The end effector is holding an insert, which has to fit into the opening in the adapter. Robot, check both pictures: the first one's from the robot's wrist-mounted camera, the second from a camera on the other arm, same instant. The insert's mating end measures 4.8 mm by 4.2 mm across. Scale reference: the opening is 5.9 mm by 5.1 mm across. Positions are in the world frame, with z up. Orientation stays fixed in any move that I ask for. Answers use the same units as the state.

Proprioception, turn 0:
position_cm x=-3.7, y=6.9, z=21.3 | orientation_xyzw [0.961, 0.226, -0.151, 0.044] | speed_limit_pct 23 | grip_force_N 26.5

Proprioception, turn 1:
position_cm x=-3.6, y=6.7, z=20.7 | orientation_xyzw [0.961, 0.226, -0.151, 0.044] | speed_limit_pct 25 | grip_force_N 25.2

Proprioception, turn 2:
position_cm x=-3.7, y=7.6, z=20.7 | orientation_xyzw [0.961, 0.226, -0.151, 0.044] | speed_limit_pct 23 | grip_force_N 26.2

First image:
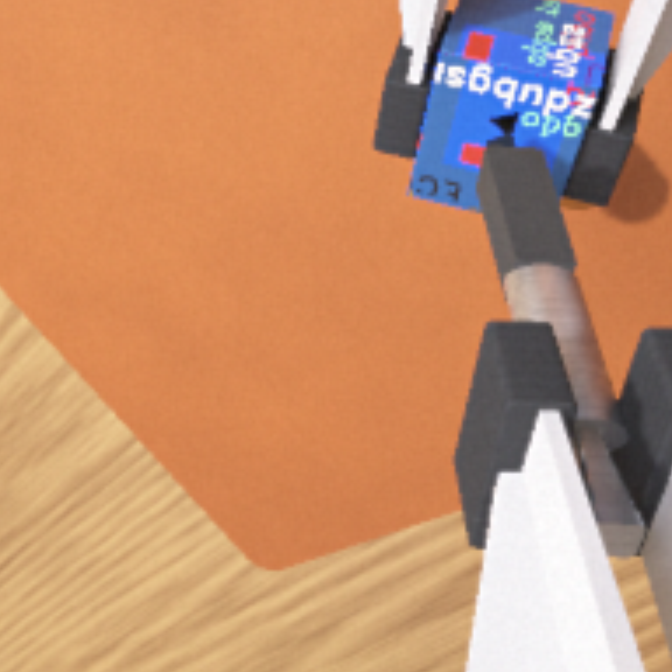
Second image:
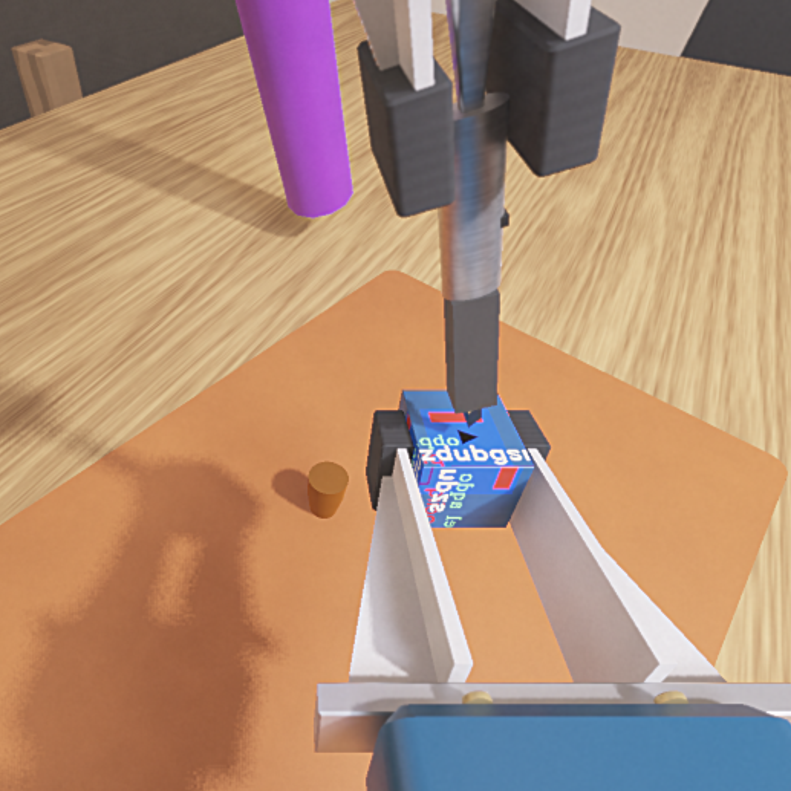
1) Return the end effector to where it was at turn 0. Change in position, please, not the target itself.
x=0.0, y=-0.7, z=0.6
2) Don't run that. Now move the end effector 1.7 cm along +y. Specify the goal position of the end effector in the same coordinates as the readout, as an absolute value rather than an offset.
x=-3.7, y=9.3, z=20.7
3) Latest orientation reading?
[0.961, 0.226, -0.151, 0.044]
